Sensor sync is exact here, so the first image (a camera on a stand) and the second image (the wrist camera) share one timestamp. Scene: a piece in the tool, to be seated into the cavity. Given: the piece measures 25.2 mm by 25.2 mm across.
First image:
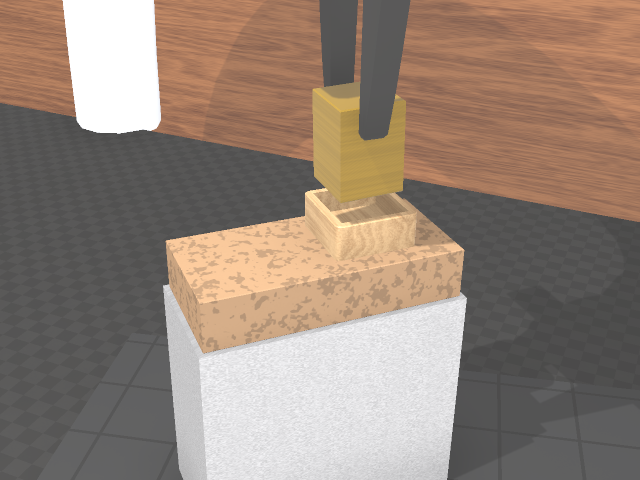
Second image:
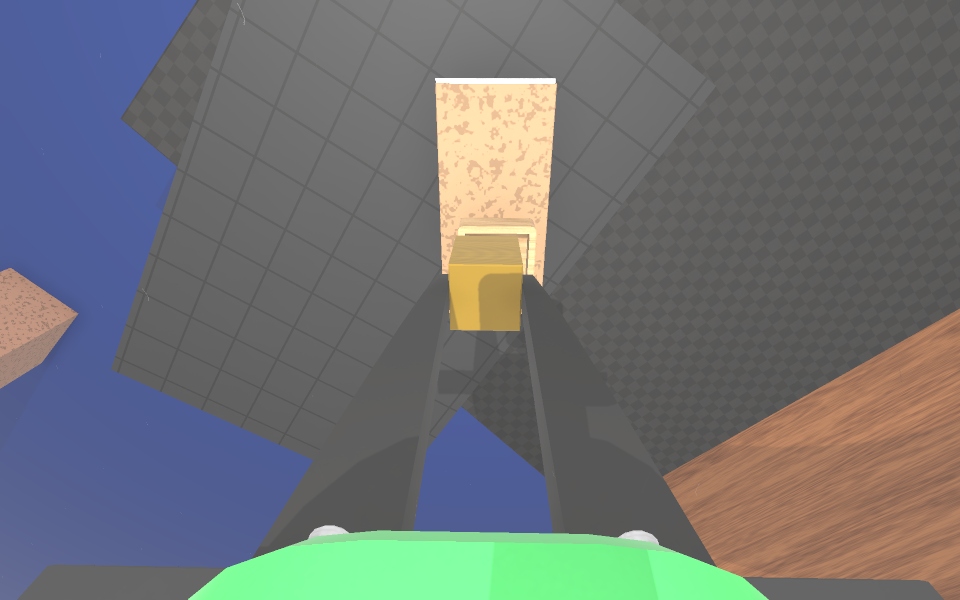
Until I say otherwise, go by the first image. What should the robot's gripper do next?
Move the piece 1.1 mm right and 5.5 mm away from the camera. Then push it straight in.
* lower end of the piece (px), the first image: (357, 184)
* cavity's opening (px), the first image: (359, 201)
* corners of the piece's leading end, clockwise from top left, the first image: (315, 177), (372, 166), (401, 191), (341, 203)
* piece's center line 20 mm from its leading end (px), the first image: (357, 134)
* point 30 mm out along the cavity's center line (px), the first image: (362, 129)
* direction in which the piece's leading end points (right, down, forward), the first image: [0.01, 0.87, 0.49]
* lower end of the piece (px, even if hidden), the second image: (486, 264)
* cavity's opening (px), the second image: (496, 263)
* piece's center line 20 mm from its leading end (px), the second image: (485, 282)
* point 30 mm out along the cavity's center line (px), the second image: (497, 292)
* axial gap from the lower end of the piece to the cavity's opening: 10.0 mm
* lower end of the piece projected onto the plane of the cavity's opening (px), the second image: (486, 256)
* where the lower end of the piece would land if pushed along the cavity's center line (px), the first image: (356, 208)
